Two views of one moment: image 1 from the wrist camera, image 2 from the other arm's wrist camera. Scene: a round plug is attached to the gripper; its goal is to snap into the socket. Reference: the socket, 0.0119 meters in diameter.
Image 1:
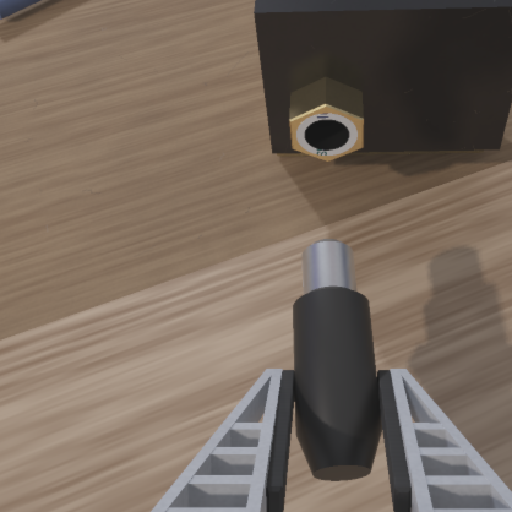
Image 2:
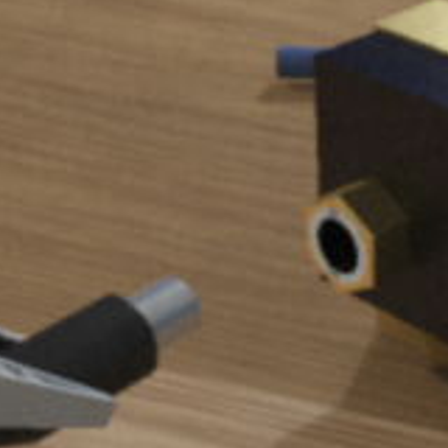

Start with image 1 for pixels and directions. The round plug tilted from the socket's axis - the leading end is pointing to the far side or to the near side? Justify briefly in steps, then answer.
Leading end at (327, 248)
30 mm back along its center line: (335, 383)
If it were straight, that would be at (327, 381)
The difference has a component of 2.3 px to the far side
At about 2.15 px/mm, that's 2.3 / 2.15 = 1.1 mm
Its tail end leans asin(1.1 / 30) = 2° that way, so its leading end points to the near side
Answer: near side
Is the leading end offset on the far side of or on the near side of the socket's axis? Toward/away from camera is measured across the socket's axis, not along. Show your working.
Image 1: leading end at (327, 248), socket at (326, 135)
Image 2: leading end at (186, 301), socket at (337, 246)
Let g be the gap along the axis, d the offset away from image 1's camera, and s the offset to the right in image 1
s ≈ 0.0 mm
In image 1 it looks 24.8 mm out along the axis: 0.73 g + 0.69 d = 24.8
In image 2 it looks -2.9 mm across the axis (down is positive): 0.78 d + 0.63 s = -2.9
Solving: g = 37.5 mm, d = -3.7 mm
Answer: near side
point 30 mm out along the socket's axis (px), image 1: (327, 229)
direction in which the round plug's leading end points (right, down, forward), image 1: [-0.05, -0.78, 0.63]
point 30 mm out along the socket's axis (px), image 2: (220, 303)
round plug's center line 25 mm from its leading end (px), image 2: (78, 363)
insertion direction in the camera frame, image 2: [0.68, -0.44, 0.58]
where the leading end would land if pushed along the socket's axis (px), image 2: (337, 229)
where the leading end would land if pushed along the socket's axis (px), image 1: (327, 125)
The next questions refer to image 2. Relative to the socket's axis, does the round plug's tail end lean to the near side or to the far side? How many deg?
near side, 1°
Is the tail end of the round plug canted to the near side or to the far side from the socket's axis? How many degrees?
near side, 1°
